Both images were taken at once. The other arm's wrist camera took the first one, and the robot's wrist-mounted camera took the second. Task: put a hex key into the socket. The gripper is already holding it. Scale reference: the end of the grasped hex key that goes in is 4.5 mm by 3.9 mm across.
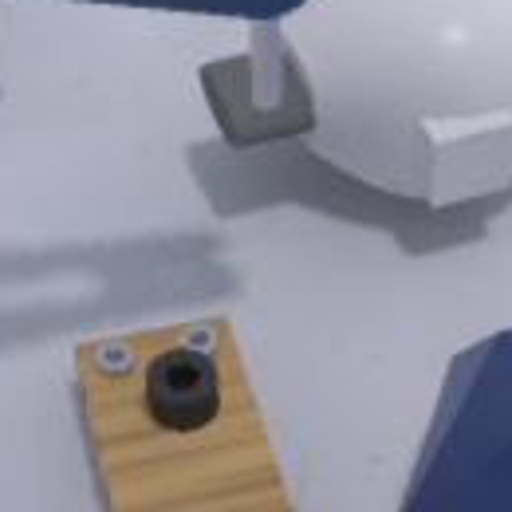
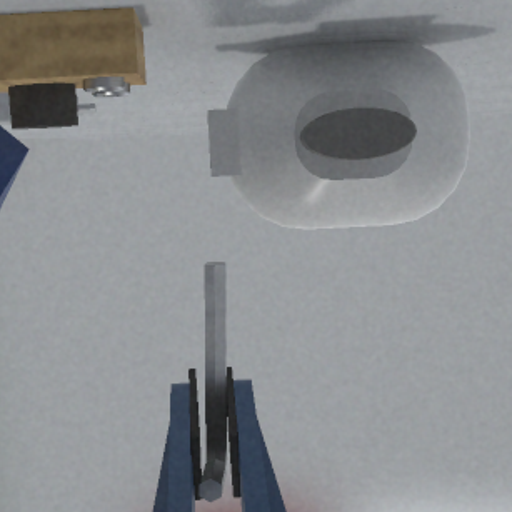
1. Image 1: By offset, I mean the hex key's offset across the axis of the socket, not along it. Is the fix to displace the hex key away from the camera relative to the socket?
No
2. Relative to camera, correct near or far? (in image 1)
Near
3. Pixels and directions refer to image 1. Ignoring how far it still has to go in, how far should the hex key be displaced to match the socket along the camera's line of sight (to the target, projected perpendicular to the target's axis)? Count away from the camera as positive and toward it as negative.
-29 mm
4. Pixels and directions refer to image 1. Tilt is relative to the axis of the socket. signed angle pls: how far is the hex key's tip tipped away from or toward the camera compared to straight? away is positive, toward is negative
+3°
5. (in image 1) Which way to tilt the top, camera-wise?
Away from the camera.
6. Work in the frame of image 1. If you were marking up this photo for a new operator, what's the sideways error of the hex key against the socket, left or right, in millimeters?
Right, 14 mm
